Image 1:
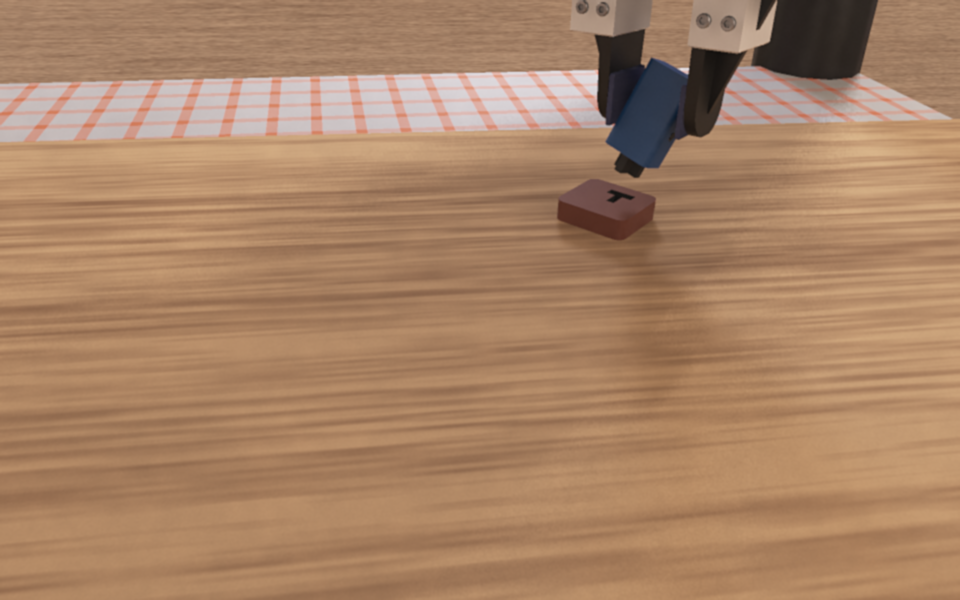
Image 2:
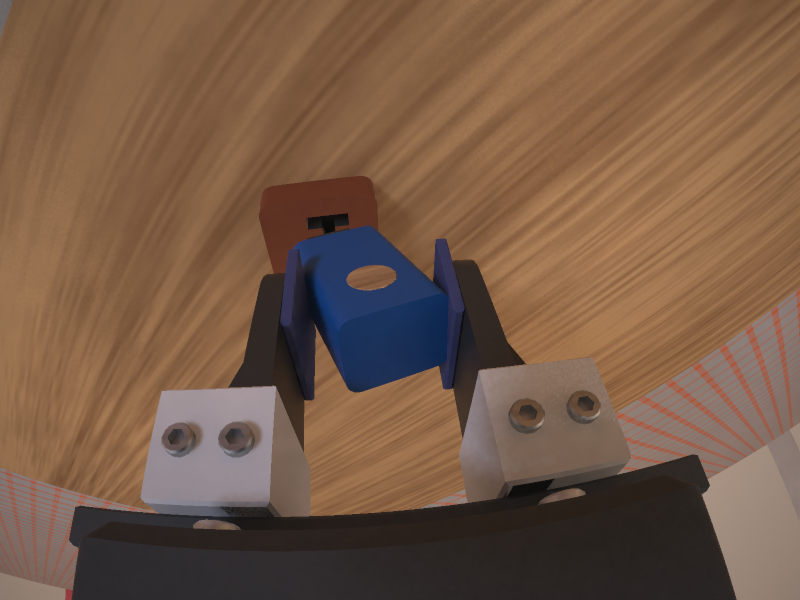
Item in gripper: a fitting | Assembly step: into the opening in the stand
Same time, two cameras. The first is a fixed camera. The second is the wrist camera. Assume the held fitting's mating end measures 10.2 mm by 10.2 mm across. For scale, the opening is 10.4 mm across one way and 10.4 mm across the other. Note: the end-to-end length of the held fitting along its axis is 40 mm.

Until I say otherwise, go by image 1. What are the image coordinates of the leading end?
(622, 171)

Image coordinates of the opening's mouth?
(616, 197)

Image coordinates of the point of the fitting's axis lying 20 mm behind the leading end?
(650, 123)

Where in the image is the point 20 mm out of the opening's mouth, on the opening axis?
(623, 146)

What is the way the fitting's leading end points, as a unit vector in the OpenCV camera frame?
[-0.42, 0.80, 0.42]

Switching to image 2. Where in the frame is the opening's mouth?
(329, 231)

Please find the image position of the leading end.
(330, 252)

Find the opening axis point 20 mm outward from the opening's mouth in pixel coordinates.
(333, 289)

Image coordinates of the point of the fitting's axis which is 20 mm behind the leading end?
(358, 289)

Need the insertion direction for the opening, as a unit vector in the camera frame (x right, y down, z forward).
[-0.15, -0.75, 0.65]

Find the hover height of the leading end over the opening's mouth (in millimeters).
9.9 mm

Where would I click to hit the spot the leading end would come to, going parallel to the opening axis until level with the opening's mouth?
(328, 225)

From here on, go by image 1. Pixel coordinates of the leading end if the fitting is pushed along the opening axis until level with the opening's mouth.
(619, 195)

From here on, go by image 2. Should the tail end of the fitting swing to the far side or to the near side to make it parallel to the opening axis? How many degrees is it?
far side, 19 deg

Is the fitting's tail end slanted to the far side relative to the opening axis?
no

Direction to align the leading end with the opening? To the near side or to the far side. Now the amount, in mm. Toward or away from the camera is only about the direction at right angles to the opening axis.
far side, 2.0 mm

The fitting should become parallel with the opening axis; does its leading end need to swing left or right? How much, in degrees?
right, 14 deg

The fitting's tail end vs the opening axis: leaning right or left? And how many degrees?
right, 14 deg
